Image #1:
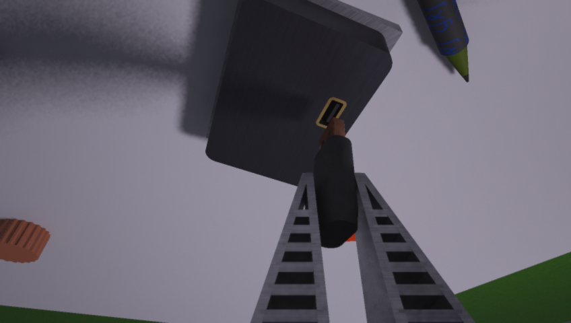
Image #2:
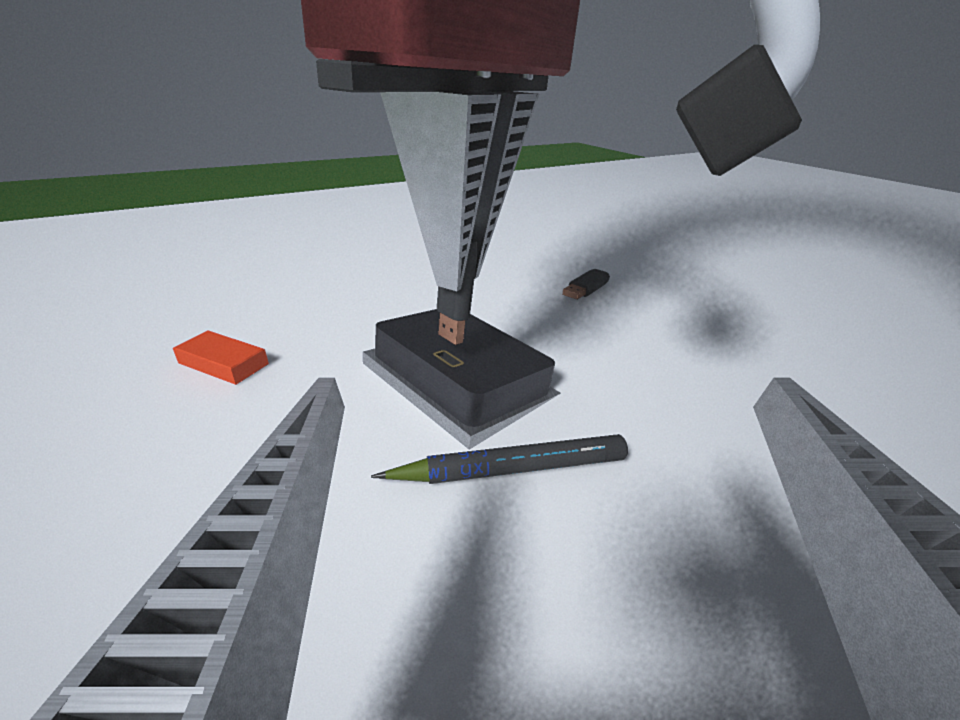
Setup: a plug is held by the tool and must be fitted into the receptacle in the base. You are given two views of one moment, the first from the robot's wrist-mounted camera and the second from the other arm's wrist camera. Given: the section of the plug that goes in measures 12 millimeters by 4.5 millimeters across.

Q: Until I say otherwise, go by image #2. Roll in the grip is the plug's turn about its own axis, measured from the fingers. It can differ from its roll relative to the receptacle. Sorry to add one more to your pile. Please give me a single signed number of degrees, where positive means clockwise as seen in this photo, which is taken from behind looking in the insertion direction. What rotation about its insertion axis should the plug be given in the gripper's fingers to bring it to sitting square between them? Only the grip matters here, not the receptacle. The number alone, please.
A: -20

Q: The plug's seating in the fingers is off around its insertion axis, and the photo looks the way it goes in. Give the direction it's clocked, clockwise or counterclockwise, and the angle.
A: clockwise, 20°

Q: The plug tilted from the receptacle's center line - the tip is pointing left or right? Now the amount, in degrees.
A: 0 degrees

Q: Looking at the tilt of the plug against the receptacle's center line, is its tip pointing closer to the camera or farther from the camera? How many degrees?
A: 0 degrees
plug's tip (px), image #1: [331, 129]
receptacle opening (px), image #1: [330, 113]
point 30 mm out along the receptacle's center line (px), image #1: [332, 167]
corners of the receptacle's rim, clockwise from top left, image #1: [332, 99], [344, 103], [329, 127], [318, 123]
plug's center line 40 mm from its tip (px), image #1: [334, 219]
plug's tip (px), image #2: [450, 338]
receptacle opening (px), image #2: [448, 358]
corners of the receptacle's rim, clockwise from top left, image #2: [435, 354], [444, 351], [461, 362], [452, 365]
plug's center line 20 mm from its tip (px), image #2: [454, 296]
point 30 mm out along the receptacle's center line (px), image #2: [454, 296]
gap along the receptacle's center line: 10.1 mm
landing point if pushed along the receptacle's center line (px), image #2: [448, 358]
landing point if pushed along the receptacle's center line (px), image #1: [330, 113]
